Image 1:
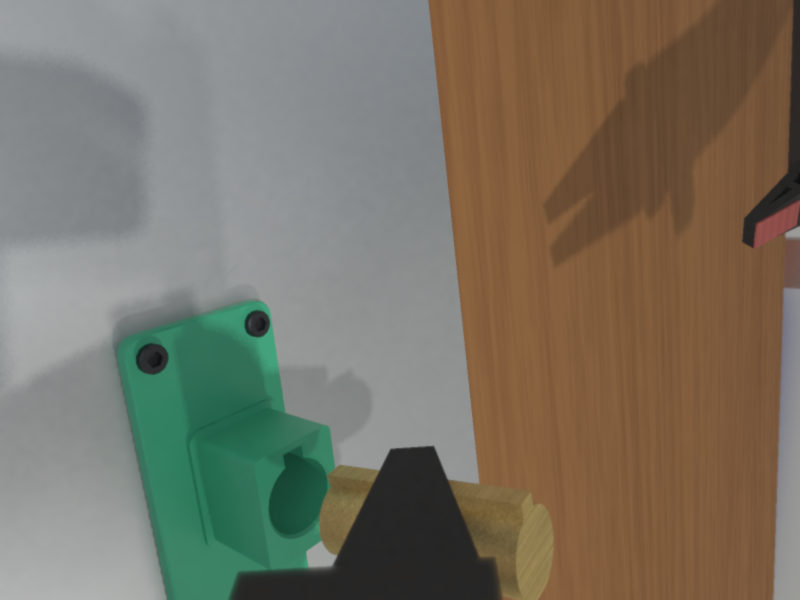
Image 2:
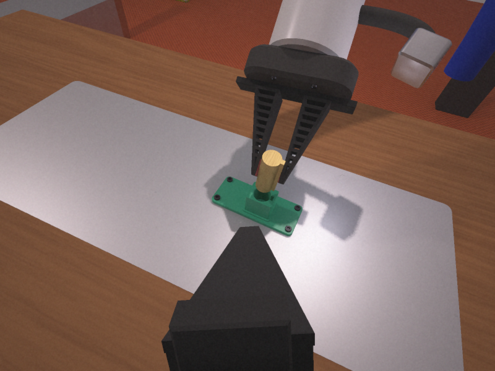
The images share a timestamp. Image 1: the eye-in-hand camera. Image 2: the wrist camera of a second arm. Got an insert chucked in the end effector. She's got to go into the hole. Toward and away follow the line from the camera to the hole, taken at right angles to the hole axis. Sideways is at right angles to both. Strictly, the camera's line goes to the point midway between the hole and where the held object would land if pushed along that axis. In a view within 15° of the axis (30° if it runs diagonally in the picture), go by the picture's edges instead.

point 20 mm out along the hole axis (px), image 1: (364, 523)
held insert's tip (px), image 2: (264, 185)
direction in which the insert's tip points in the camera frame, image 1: [-0.82, 0.04, 0.57]
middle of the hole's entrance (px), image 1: (301, 496)
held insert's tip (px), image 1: (345, 514)
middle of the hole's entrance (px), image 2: (262, 194)
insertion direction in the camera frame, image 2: [-0.06, 0.63, 0.78]
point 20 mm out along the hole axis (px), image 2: (264, 181)
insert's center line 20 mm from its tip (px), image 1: (422, 530)
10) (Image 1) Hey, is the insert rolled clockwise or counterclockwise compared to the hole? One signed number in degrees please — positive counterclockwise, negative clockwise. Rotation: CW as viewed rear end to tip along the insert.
3
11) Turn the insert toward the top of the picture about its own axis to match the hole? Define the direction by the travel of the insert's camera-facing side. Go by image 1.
yes
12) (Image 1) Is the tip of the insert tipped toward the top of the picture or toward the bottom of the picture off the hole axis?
down
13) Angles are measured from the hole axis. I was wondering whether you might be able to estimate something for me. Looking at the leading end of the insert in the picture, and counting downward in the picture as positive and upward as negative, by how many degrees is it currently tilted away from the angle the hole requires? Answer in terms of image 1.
+9°
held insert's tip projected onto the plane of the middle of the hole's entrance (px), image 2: (262, 194)
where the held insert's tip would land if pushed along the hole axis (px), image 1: (301, 496)
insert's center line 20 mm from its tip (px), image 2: (267, 173)
